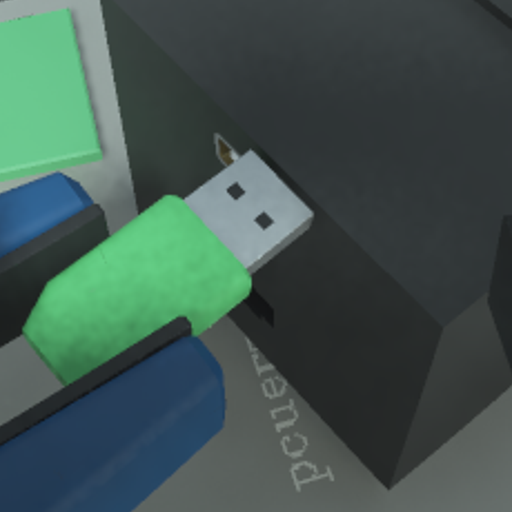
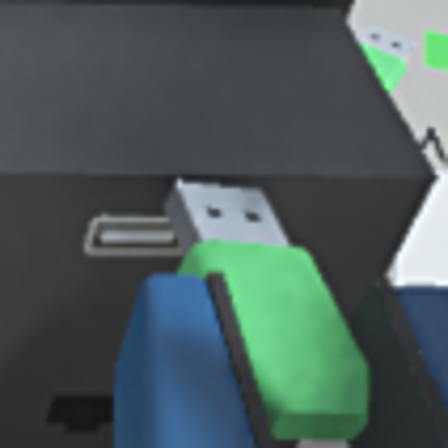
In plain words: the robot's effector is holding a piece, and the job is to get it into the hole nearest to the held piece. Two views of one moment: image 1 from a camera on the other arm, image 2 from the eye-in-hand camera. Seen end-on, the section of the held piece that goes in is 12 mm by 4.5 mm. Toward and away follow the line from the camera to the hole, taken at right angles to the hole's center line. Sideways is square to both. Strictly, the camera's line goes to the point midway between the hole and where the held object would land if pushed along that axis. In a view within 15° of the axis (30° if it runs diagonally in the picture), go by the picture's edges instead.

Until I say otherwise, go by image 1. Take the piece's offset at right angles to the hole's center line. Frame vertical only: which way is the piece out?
Toward the bottom
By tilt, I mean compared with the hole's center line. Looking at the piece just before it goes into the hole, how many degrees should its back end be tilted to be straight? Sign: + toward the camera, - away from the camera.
-2°
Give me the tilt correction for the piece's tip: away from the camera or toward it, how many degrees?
Toward the camera, 2°
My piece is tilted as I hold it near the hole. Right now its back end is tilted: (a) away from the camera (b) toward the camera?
b
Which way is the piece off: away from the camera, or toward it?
toward
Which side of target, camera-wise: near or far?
Near.
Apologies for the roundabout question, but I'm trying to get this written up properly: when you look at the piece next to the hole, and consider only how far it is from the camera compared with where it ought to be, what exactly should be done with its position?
Move it farther from the camera
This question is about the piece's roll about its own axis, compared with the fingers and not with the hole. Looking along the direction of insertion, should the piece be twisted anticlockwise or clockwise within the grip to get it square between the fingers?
anticlockwise
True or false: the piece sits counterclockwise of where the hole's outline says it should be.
False.
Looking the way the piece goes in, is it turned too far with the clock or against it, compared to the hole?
With it
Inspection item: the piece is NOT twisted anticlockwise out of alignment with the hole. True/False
True
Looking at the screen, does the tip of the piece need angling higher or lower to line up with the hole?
Lower
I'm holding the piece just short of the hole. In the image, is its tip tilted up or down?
Up
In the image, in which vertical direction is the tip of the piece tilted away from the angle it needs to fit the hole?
Up
